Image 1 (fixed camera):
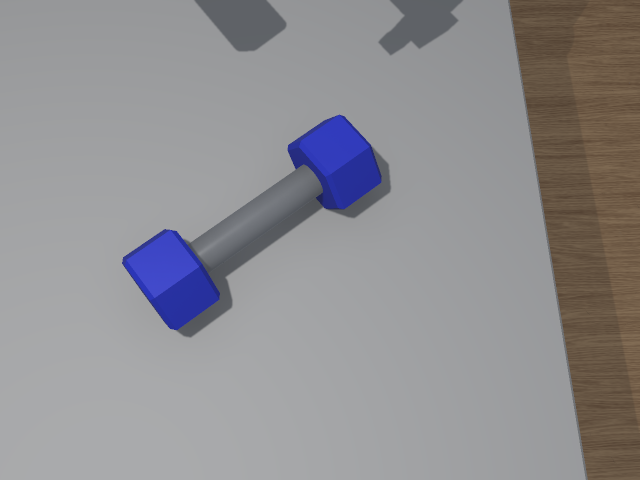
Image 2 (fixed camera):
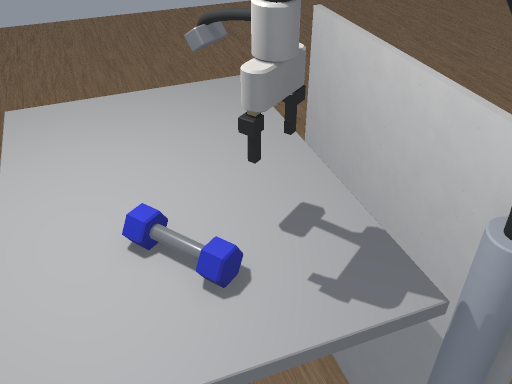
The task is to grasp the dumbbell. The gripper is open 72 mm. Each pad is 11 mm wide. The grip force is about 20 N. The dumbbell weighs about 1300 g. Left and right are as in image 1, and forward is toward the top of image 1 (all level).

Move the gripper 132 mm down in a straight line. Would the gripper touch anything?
No.
